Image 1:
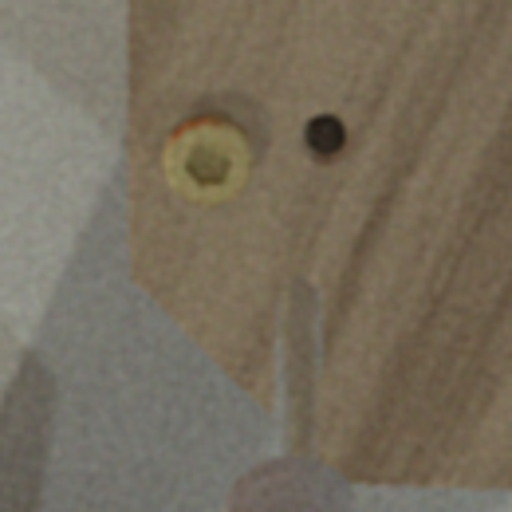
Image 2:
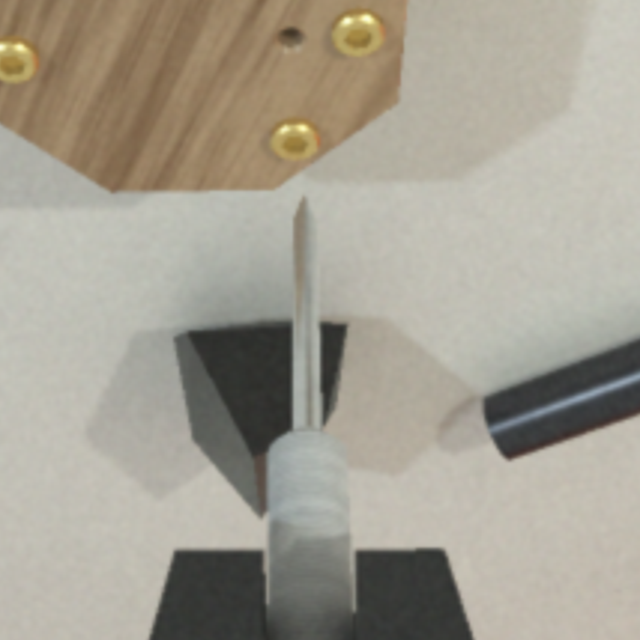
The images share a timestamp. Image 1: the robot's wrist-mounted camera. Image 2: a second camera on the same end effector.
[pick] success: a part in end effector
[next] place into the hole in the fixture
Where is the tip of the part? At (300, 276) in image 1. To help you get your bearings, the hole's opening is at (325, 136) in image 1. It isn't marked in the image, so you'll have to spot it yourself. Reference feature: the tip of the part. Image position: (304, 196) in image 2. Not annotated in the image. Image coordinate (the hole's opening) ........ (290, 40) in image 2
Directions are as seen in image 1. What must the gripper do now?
Tilt the part's back end 2.0 degrees left, pivoting on its tip. Shift the part 0.6 mm towards the camera. Then slide it straight in.
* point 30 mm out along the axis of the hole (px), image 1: (305, 296)
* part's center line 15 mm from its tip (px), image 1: (297, 380)
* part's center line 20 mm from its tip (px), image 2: (306, 349)
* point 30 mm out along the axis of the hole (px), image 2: (301, 233)
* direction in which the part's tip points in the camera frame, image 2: [0.02, -0.69, 0.73]
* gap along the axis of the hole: 25.4 mm
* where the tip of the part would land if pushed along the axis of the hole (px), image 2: (294, 36)
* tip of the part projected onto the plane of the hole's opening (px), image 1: (318, 144)
